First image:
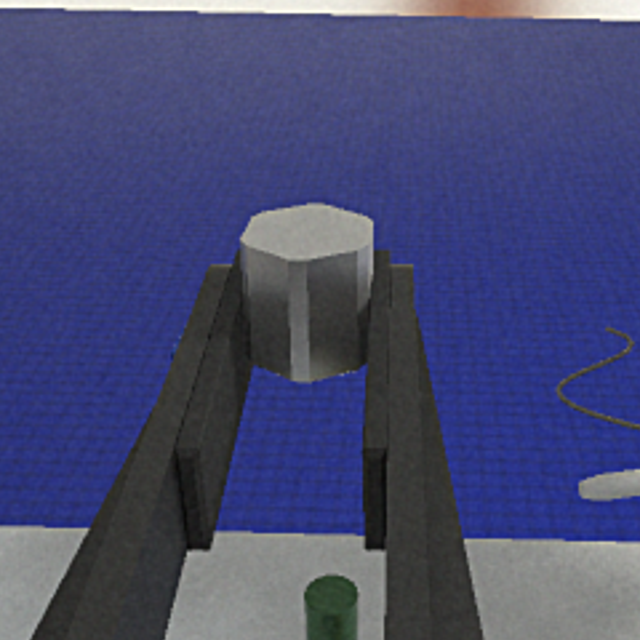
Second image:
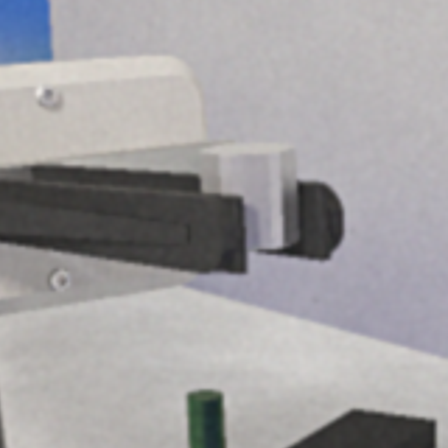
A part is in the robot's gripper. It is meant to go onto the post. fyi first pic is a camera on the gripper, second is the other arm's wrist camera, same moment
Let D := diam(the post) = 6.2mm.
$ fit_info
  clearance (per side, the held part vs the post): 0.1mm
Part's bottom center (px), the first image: (311, 348)
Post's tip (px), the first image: (331, 594)
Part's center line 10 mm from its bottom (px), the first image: (309, 269)
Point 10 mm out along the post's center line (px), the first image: (329, 526)
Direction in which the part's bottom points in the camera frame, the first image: [-0.02, 0.91, 0.42]
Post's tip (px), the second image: (204, 394)
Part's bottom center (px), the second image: (251, 242)
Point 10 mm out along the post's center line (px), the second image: (202, 334)
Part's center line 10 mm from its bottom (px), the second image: (248, 178)
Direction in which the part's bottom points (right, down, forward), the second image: [0.06, 0.99, 0.13]
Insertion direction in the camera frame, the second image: [0.06, 0.99, 0.13]
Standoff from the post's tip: 26.3 mm
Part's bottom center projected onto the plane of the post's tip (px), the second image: (258, 406)
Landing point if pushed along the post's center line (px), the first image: (316, 529)
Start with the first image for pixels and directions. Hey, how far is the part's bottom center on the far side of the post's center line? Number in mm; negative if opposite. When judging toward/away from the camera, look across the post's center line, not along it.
10.9
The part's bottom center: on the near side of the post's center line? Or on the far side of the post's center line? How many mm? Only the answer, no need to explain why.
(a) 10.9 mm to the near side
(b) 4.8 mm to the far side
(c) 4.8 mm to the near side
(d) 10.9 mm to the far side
d
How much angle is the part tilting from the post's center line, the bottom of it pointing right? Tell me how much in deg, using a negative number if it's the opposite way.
0
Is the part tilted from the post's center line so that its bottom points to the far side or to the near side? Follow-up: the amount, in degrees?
0°
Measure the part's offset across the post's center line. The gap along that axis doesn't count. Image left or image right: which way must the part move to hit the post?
Image right
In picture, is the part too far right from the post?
No
